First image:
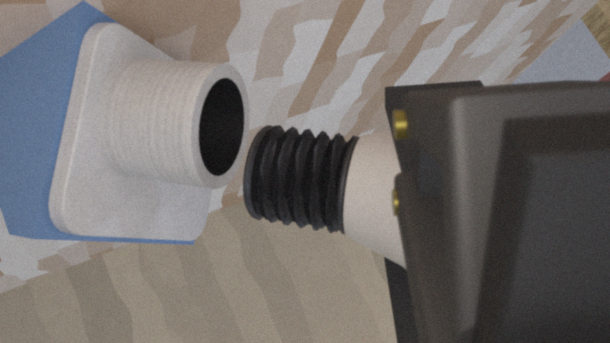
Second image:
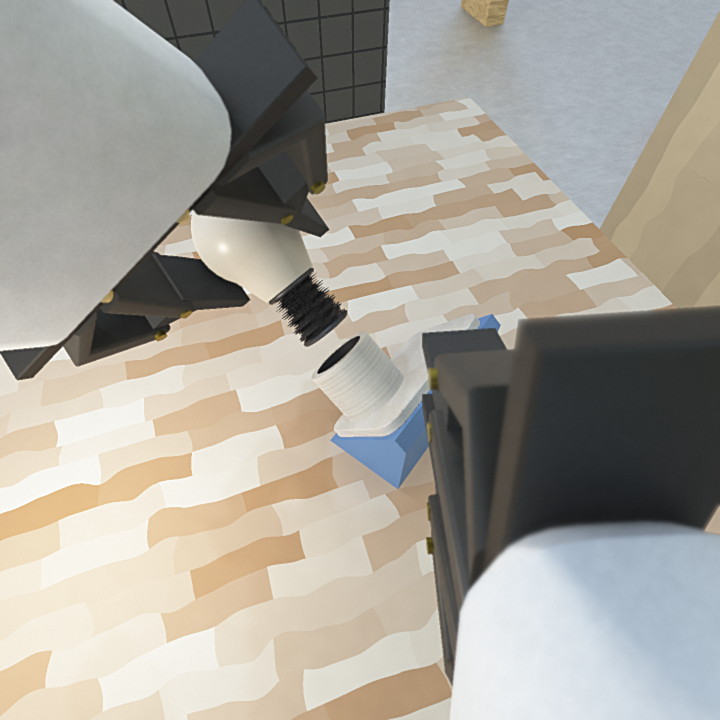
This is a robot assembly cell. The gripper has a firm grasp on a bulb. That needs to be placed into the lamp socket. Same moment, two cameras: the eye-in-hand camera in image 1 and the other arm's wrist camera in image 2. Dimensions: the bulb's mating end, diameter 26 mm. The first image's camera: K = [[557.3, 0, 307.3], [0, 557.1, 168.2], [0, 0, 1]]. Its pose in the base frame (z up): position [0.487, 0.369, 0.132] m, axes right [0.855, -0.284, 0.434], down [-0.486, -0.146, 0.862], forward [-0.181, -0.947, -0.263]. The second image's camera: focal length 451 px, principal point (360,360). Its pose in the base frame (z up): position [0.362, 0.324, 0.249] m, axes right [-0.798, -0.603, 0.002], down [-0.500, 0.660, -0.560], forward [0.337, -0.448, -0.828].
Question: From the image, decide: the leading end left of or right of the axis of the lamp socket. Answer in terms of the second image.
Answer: right
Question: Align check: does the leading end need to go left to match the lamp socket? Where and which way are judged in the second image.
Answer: yes
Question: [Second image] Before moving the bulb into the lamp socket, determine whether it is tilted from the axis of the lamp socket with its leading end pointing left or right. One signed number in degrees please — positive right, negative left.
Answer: -2
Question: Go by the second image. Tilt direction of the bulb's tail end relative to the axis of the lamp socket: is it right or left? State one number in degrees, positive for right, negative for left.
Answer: 2
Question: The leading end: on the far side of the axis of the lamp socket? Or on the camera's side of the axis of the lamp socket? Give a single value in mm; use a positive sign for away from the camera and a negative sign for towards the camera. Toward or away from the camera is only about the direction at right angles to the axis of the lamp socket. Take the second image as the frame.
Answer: -10.5
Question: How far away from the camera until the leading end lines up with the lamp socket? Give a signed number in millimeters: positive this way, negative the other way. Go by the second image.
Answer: 10.5
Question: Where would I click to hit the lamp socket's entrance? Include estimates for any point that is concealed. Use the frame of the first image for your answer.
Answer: (223,127)
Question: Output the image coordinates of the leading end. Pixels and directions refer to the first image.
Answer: (260,171)
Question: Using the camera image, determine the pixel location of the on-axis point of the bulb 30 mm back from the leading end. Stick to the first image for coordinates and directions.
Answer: (372,188)
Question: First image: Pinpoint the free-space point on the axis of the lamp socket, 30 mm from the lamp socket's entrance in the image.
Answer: (326,138)
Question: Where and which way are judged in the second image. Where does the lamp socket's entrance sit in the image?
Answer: (338,354)
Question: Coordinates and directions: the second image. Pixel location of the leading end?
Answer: (327,330)
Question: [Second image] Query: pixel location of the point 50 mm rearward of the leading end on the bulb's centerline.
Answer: (253,239)
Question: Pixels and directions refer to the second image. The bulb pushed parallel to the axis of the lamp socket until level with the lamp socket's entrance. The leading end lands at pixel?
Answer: (346,352)
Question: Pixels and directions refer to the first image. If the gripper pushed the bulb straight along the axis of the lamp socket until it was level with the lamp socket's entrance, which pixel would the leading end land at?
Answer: (213,165)
